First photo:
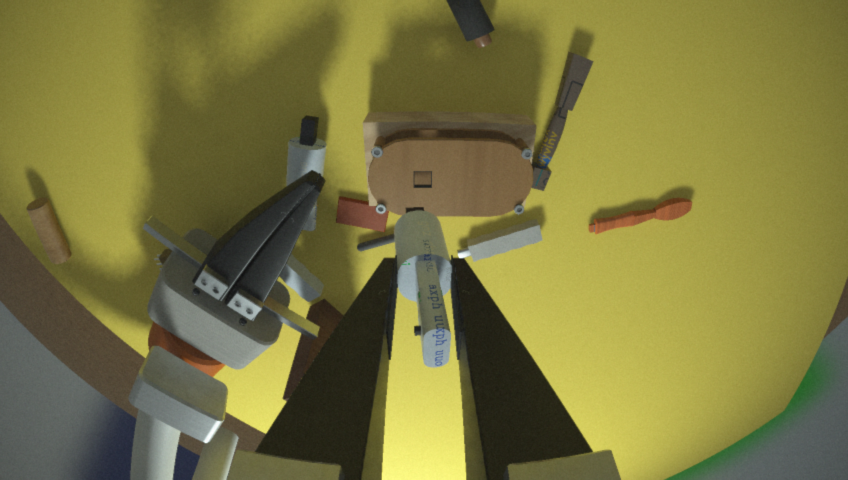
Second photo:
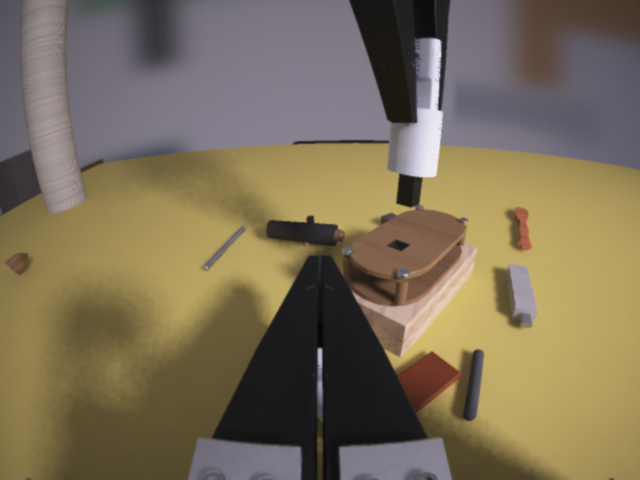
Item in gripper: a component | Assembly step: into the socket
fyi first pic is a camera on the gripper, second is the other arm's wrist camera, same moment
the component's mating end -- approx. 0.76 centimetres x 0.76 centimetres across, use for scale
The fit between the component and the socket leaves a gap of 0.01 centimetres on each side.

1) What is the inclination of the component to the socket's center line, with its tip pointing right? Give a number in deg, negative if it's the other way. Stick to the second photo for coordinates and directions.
-3
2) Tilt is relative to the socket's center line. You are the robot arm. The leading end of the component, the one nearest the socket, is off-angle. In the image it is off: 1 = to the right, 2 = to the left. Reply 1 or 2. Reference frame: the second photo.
2
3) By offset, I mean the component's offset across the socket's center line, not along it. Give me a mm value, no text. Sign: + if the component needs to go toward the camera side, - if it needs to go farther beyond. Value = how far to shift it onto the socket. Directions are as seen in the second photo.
-5.6
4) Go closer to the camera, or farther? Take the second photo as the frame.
Farther.
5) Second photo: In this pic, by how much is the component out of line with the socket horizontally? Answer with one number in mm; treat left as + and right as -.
-2.9 mm
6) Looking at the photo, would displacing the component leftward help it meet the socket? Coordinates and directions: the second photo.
Yes
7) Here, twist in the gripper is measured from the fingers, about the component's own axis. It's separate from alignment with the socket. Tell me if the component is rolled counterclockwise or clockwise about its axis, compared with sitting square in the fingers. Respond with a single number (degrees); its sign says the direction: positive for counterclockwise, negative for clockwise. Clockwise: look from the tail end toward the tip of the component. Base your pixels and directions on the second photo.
0
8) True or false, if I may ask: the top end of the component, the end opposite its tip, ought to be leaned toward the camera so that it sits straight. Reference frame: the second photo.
True
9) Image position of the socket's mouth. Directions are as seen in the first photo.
[422, 179]
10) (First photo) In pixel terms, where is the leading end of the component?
[414, 214]
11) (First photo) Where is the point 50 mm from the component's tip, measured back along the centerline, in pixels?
[428, 297]
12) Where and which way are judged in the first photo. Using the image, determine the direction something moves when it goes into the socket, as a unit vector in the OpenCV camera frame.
[0.00, -0.58, 0.82]
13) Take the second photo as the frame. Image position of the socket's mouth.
[398, 245]
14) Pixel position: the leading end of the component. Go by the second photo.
[407, 204]
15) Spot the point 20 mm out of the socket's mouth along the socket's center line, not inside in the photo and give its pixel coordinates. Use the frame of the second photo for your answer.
[401, 206]
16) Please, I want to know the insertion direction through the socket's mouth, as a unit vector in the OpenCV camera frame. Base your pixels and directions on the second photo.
[0.05, 0.89, 0.46]
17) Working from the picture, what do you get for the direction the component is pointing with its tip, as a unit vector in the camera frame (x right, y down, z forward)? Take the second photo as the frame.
[-0.03, 0.92, 0.40]
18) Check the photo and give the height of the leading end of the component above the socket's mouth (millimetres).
23.4 mm
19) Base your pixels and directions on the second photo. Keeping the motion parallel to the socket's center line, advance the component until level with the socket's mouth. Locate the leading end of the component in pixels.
[404, 251]
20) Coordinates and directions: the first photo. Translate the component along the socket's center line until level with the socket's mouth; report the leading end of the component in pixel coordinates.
[415, 189]
